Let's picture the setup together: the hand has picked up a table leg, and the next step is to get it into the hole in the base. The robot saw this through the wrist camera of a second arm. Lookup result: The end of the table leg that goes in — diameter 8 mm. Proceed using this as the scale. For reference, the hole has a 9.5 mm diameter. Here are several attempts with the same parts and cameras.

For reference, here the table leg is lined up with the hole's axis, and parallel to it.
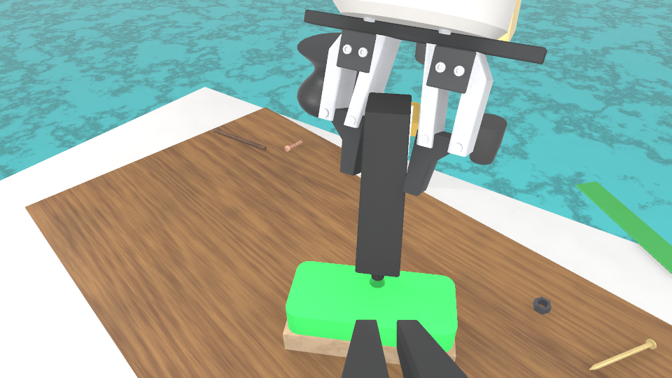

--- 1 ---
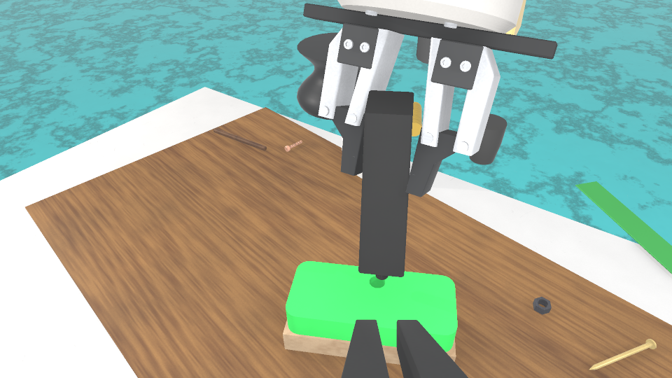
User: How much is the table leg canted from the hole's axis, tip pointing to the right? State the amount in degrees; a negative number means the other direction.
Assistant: 1
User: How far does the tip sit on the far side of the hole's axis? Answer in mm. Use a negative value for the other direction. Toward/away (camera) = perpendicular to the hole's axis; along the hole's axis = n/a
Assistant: -2.9
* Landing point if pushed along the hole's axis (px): (381, 285)

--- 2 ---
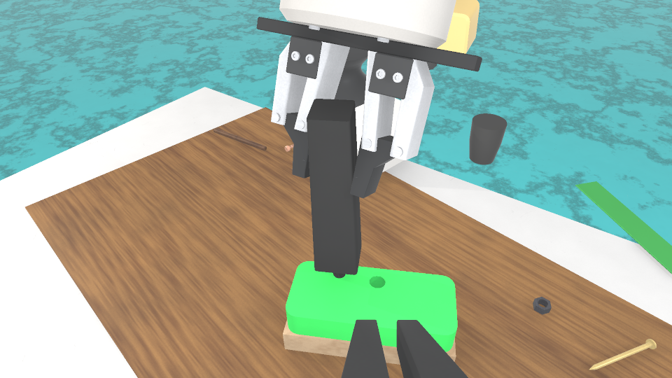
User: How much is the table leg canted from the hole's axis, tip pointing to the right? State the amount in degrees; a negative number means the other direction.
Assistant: 1
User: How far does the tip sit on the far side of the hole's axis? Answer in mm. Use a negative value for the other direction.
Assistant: 5.2
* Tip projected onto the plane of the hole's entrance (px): (339, 273)

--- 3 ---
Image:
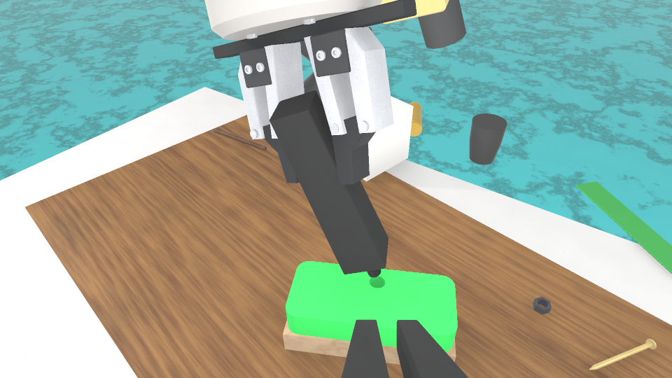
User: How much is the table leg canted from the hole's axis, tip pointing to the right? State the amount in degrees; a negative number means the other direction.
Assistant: 21
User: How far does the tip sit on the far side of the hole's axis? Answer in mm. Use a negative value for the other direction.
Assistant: -2.2
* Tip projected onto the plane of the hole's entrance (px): (374, 284)
